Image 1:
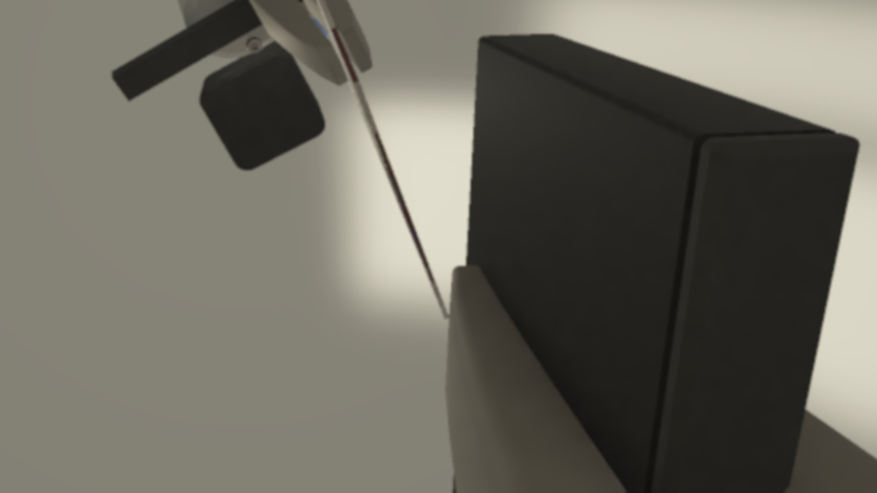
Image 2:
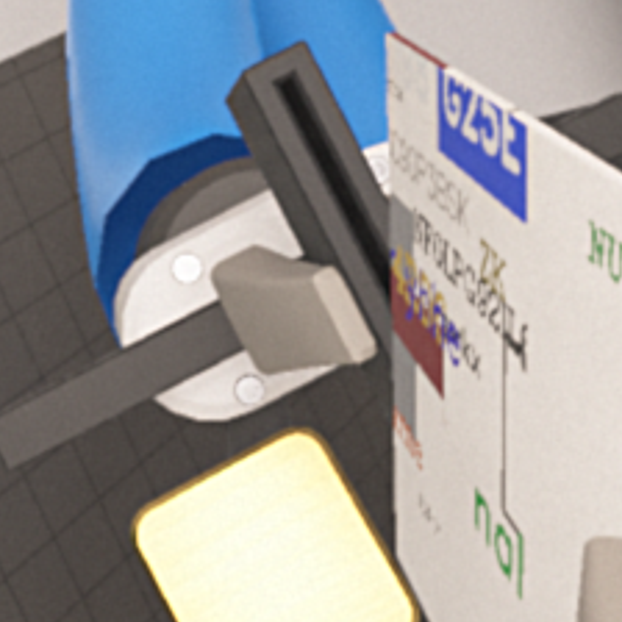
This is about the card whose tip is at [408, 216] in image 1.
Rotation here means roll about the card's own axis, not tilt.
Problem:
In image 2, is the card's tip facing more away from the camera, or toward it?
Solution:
Away
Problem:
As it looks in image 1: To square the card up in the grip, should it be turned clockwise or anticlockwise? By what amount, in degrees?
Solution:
Anticlockwise, 5 degrees
